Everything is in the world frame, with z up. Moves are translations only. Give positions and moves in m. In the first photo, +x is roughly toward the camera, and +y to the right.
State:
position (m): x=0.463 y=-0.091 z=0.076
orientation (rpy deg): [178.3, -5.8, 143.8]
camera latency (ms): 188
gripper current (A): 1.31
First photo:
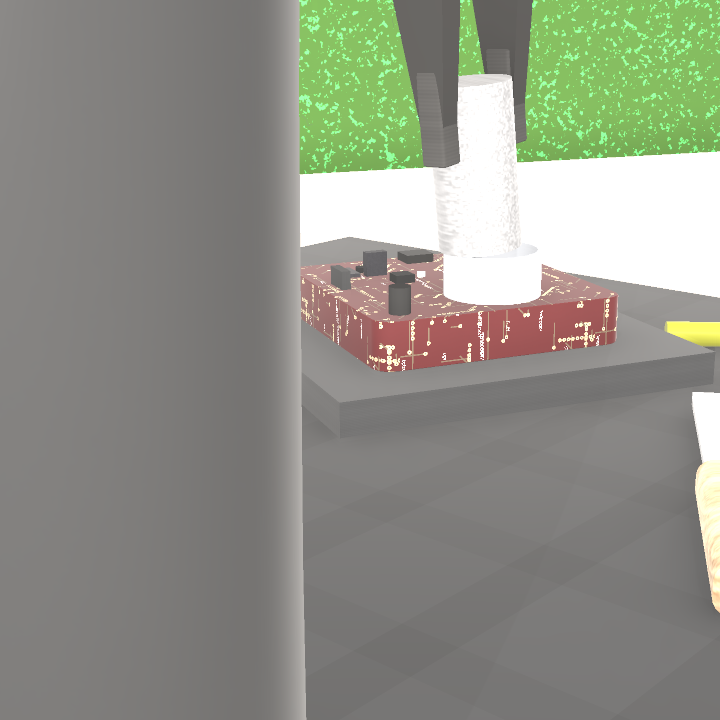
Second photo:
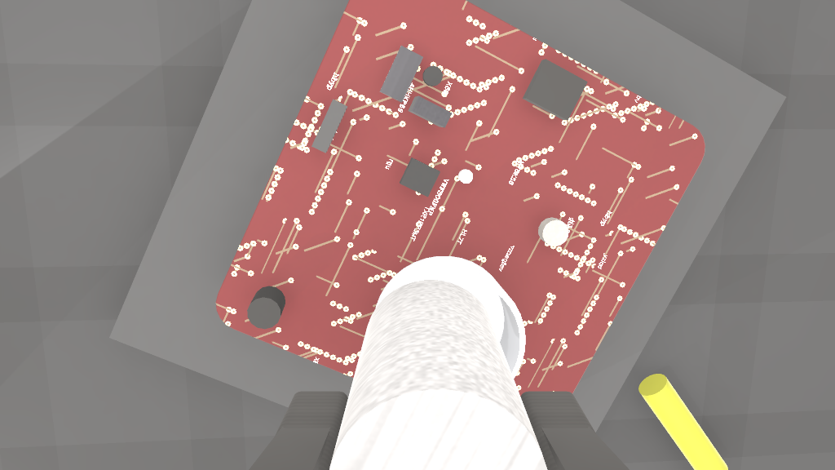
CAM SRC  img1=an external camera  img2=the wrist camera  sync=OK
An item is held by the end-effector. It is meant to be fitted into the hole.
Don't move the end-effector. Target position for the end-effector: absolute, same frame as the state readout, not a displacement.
x=0.463 y=-0.091 z=0.076
